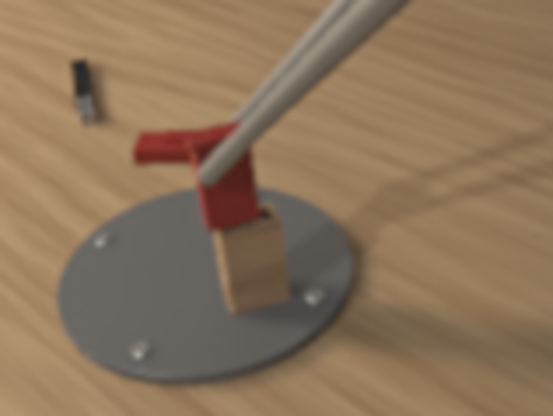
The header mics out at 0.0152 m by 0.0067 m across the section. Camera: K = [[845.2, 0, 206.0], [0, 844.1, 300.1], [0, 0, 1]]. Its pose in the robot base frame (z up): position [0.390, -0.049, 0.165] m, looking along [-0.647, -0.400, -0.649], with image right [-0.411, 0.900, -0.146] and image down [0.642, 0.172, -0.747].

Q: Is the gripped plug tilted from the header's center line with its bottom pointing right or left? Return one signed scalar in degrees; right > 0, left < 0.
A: 0
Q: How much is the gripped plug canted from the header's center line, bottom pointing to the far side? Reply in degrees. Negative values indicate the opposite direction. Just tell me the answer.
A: -2
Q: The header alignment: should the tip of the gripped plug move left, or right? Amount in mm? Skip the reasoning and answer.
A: 3.8 mm right
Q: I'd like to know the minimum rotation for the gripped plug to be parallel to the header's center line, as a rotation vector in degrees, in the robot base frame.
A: [-1, 2, 0]
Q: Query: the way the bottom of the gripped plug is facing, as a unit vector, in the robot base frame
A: [0.03, 0.02, -1.00]
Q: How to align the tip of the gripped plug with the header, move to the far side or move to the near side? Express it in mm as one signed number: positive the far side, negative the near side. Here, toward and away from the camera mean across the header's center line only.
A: 1.0
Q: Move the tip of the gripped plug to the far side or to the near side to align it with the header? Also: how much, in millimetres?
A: 1.0 mm to the far side
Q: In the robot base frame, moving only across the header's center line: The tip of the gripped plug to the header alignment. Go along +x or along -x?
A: -x
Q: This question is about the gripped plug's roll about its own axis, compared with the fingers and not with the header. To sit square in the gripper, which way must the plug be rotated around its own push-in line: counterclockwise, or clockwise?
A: It must be rotated clockwise, by 30 degrees.
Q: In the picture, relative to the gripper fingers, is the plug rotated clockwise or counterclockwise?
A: It's rotated counterclockwise.
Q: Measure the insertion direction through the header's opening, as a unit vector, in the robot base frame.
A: [0.00, 0.00, -1.00]
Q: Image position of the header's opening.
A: [245, 219]
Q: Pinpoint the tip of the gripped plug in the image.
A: [232, 220]
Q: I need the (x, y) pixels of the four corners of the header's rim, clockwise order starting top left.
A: [216, 220], [267, 205], [275, 218], [223, 233]
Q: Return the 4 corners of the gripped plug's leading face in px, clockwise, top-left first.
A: [203, 222], [254, 207], [261, 218], [209, 233]
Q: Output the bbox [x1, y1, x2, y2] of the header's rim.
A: [216, 205, 275, 233]
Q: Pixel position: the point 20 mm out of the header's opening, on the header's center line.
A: [237, 157]
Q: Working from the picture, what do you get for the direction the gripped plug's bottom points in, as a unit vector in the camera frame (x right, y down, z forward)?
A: [0.15, 0.77, 0.62]
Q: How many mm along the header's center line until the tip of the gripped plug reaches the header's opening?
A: 1.0 mm
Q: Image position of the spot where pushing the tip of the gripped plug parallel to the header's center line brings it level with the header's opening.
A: [232, 223]
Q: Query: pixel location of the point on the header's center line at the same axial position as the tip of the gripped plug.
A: [245, 216]
